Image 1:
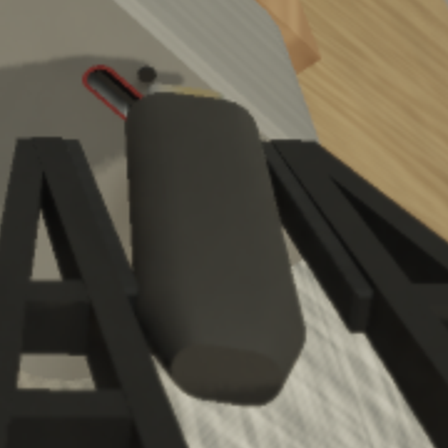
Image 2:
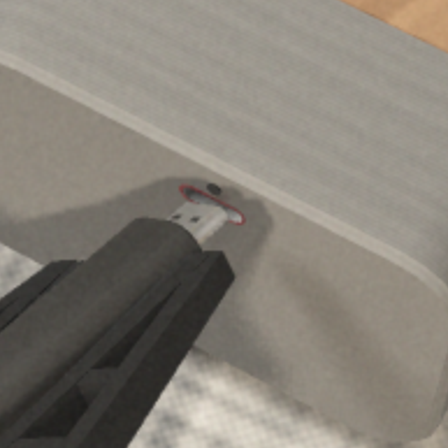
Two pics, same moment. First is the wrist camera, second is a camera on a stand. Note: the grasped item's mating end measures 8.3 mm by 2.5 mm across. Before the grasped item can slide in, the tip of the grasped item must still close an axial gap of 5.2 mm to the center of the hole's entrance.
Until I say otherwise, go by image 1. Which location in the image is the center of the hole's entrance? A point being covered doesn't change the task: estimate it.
(116, 93)
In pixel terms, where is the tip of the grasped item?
(185, 96)
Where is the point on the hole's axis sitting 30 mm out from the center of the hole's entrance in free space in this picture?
(155, 305)
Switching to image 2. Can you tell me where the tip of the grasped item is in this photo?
(207, 211)
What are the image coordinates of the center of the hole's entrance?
(212, 204)
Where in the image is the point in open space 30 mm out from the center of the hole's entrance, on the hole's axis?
(97, 384)
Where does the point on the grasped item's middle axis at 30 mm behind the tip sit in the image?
(43, 352)
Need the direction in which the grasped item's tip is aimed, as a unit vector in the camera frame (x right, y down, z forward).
[0.71, -0.54, 0.45]
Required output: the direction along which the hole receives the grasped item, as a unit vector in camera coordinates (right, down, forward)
[0.52, -0.72, 0.47]
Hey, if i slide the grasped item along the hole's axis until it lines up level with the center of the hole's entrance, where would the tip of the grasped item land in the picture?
(227, 180)
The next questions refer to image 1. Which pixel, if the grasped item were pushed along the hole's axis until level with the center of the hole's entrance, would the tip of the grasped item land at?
(178, 65)
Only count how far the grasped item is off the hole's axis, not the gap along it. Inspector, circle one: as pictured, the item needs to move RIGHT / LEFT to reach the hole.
Left
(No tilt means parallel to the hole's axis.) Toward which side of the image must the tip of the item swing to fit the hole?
Left
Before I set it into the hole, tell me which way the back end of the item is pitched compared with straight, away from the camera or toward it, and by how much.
Toward the camera by 14°
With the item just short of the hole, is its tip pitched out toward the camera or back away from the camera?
Back away from the camera
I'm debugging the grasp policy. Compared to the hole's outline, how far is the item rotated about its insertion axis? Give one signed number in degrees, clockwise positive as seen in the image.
-42°
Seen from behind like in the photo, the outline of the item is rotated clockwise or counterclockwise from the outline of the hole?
counterclockwise
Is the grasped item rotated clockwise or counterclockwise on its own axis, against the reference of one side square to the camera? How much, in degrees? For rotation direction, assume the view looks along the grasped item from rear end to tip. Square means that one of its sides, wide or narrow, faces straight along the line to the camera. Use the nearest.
Clockwise, 15°
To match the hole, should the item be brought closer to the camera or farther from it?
Farther
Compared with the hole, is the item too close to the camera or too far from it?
Too close
